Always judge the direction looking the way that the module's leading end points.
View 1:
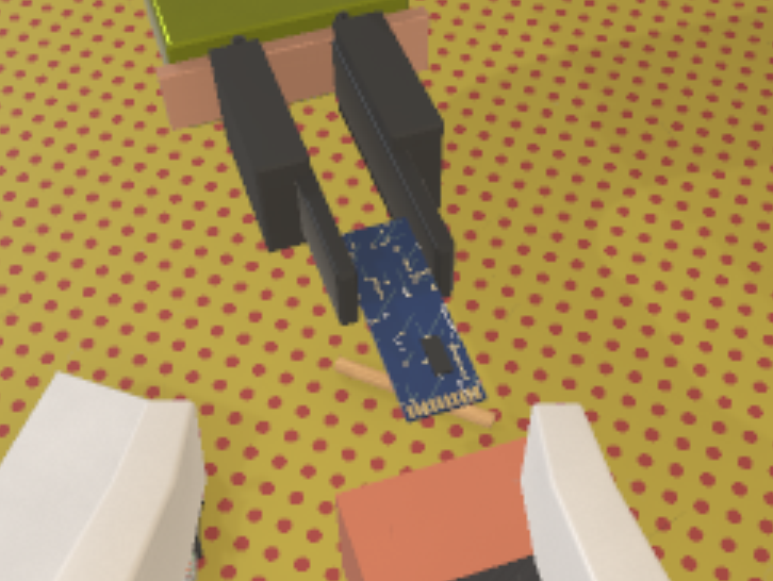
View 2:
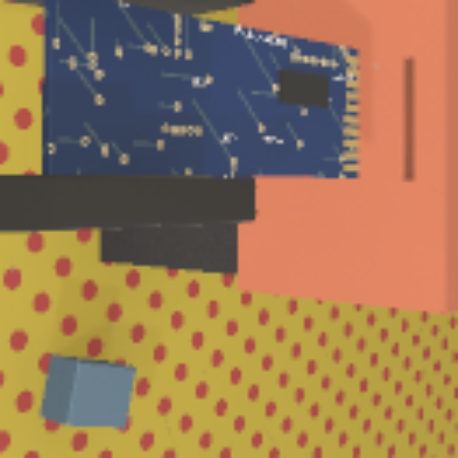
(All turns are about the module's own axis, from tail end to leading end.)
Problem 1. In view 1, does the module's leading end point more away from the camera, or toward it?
Toward
